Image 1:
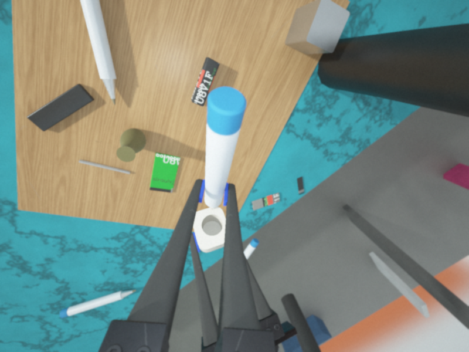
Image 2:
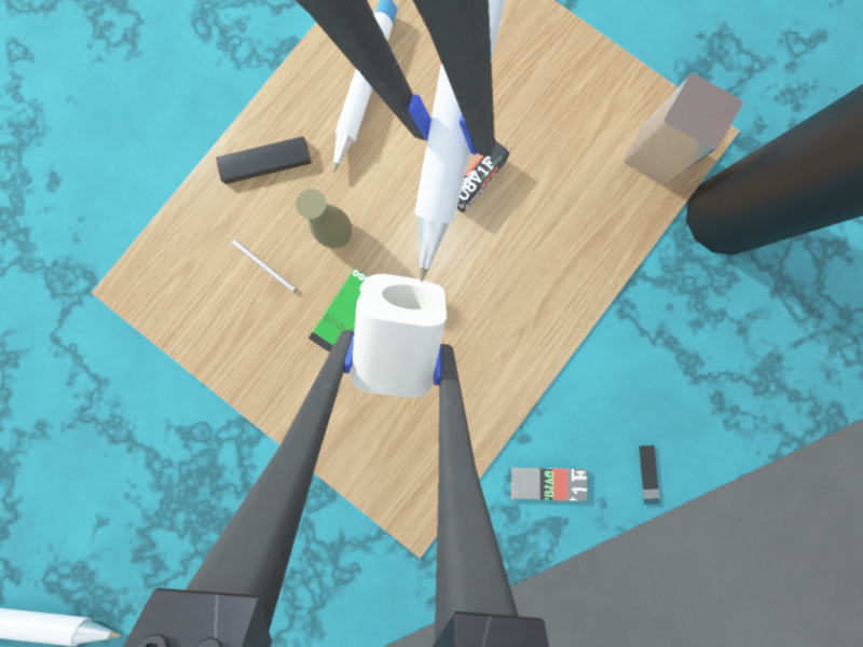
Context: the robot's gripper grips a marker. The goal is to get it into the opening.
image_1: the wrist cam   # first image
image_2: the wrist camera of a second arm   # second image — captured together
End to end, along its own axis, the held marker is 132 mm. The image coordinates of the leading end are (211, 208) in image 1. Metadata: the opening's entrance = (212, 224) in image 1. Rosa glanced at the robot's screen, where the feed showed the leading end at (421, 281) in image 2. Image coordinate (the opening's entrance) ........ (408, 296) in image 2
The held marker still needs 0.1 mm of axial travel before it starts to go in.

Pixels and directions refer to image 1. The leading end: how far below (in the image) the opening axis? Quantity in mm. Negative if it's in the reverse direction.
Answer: -15
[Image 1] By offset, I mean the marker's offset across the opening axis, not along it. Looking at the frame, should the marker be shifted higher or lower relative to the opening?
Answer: Lower
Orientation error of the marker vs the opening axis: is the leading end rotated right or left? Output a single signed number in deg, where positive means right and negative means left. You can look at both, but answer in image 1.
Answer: -2
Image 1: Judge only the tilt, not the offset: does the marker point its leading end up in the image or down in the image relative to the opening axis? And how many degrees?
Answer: 0°
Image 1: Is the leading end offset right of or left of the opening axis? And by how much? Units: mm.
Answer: 1 mm left
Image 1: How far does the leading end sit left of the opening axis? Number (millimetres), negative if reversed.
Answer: 1
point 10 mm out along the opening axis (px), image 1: (212, 222)
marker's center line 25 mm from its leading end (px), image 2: (434, 219)
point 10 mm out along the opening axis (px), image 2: (412, 270)
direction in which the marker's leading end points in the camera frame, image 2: [-0.20, 0.84, 0.50]
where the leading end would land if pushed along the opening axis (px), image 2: (421, 281)
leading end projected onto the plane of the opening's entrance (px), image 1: (211, 208)
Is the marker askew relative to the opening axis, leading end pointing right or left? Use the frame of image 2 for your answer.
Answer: left
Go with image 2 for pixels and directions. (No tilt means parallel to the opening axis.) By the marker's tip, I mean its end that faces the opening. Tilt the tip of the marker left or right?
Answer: Right
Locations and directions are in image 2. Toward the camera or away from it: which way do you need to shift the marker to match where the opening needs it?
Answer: Toward
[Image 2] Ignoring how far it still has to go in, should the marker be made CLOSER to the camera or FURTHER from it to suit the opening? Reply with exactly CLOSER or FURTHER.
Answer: CLOSER
